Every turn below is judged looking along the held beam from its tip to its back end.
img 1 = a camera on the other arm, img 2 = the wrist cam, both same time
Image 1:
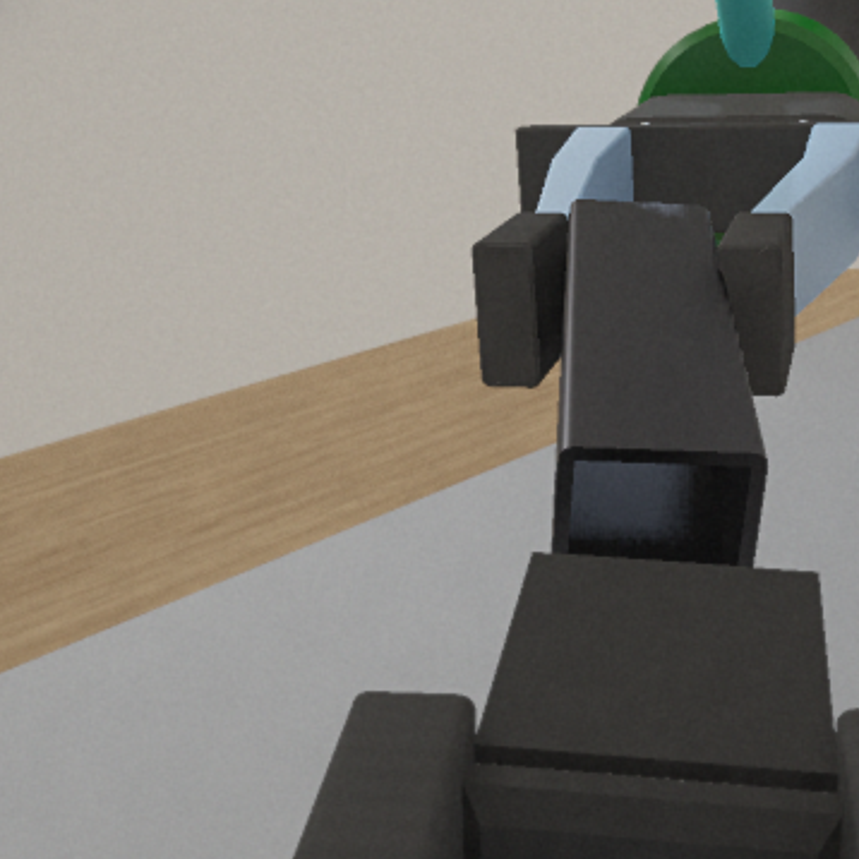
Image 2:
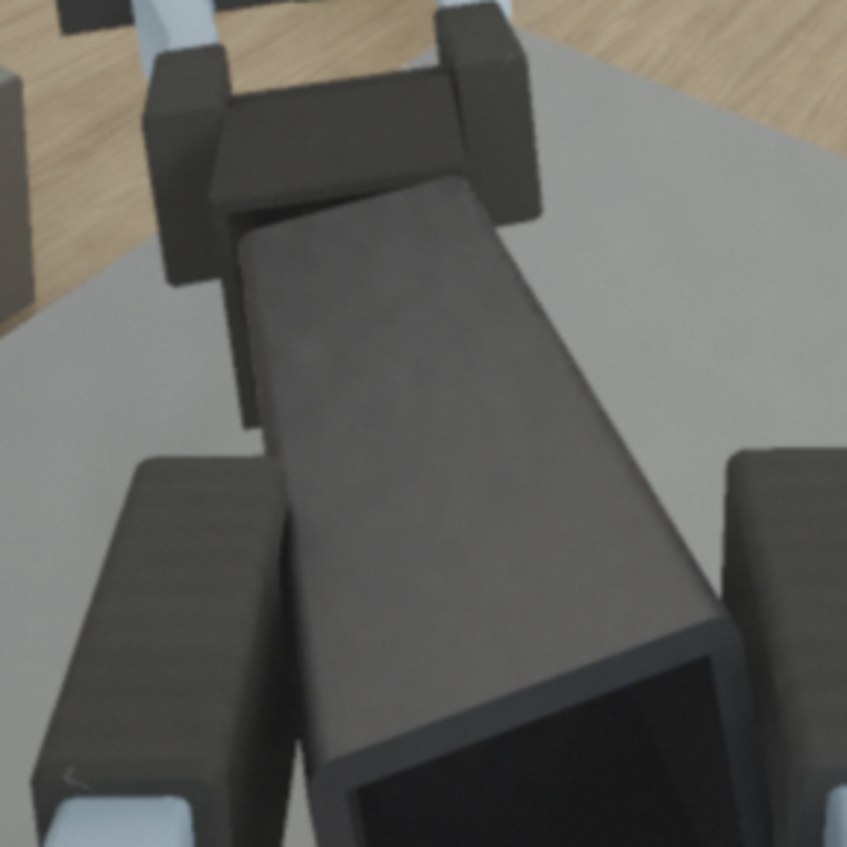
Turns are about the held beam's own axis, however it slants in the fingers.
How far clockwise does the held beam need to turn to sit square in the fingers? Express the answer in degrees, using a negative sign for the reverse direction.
-10

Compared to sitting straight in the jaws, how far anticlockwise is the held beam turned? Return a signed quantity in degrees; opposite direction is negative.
-10
